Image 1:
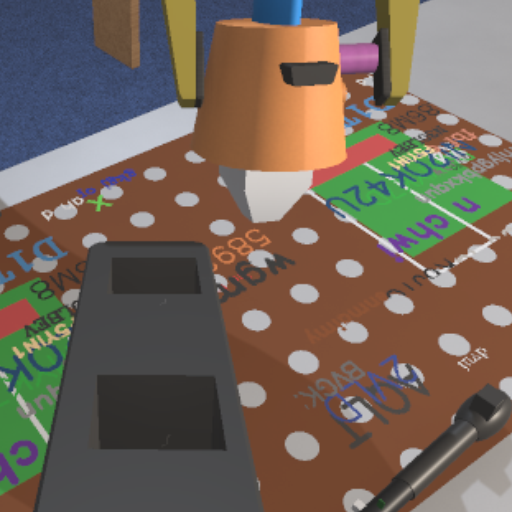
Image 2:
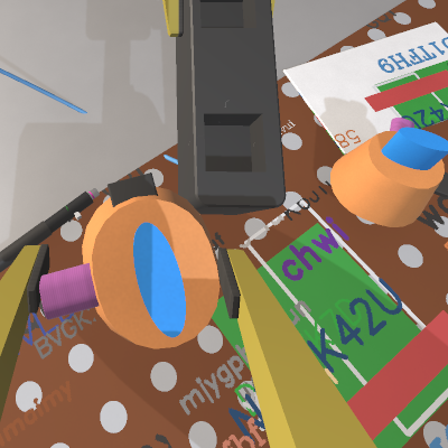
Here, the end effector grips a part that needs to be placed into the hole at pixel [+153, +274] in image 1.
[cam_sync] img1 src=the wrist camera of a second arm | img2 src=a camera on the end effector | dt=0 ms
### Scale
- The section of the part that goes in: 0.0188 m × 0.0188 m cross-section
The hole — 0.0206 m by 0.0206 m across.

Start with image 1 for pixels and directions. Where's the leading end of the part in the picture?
[260, 217]
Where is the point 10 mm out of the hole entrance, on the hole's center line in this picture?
[154, 234]
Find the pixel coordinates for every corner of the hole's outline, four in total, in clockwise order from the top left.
[111, 257], [195, 257], [201, 294], [107, 294]
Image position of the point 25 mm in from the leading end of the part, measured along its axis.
[267, 127]
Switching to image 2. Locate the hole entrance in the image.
[234, 142]
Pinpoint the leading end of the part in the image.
[148, 259]
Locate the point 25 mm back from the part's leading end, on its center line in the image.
[150, 263]
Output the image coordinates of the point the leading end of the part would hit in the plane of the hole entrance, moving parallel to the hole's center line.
[148, 259]
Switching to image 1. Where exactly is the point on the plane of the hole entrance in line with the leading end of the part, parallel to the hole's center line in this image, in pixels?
[260, 217]
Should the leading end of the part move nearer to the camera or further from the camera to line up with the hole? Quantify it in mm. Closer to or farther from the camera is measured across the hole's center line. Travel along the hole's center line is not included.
42 mm nearer
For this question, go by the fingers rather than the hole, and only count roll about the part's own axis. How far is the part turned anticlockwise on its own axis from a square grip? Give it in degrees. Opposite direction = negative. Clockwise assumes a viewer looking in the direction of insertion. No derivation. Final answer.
16
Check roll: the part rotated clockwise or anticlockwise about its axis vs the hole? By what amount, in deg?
16° anticlockwise
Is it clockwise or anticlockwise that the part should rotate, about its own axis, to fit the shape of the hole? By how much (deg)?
16° clockwise
